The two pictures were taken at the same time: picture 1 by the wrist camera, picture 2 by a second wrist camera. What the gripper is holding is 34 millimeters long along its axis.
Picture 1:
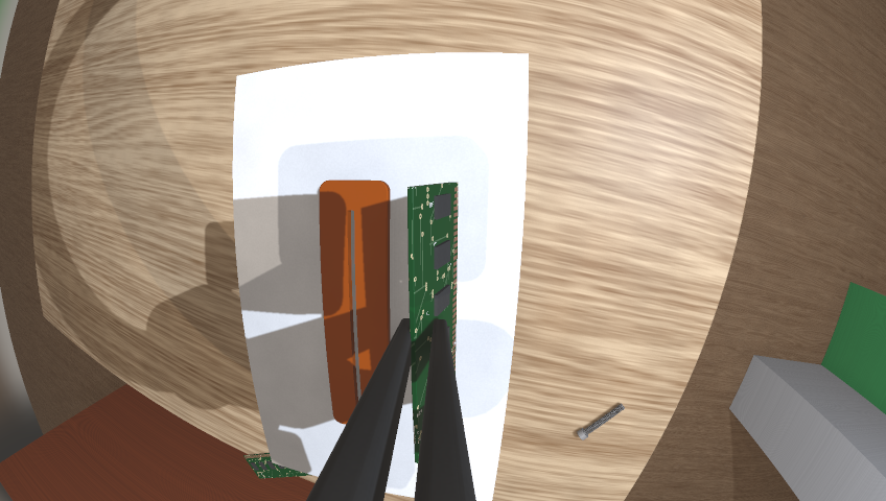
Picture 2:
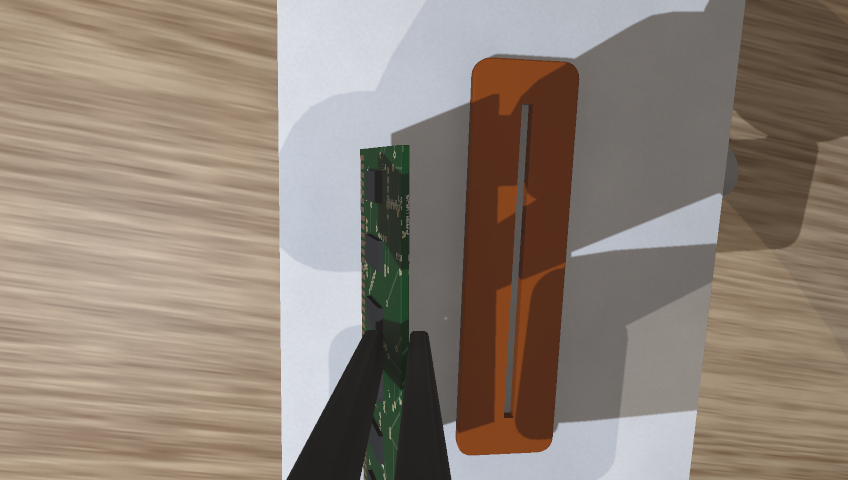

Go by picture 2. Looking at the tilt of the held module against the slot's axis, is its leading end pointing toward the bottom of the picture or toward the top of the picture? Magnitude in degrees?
down, 1°

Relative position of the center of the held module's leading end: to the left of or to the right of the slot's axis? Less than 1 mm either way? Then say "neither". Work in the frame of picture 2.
left

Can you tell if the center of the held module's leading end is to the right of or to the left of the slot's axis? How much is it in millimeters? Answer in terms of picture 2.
left, 41 mm

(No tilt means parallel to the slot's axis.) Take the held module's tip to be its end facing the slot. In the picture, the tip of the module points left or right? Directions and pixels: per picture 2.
left

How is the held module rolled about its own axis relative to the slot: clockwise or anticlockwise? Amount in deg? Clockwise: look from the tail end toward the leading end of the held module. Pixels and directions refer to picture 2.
anticlockwise, 1°

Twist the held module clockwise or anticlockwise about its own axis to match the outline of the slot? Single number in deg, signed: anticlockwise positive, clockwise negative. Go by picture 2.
-1

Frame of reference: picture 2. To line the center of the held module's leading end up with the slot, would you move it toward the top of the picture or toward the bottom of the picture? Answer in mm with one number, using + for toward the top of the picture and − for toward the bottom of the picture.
11

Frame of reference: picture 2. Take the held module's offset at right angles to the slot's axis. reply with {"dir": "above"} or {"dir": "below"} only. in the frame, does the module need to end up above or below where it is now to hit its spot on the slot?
{"dir": "above"}
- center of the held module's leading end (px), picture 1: [454, 306]
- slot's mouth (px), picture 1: [353, 319]
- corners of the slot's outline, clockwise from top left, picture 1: [347, 212], [354, 212], [362, 407], [356, 406]
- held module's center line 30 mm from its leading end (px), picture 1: [419, 342]
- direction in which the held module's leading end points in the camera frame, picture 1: [0.35, -0.20, 0.92]
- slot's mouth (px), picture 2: [517, 268]
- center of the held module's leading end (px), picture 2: [364, 322]
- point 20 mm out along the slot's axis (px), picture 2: [544, 287]
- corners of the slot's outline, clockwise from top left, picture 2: [521, 106], [532, 107], [513, 414], [503, 415]
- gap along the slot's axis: 7 mm
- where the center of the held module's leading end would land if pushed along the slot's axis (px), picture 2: [364, 313]
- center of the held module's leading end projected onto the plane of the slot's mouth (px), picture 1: [457, 299]
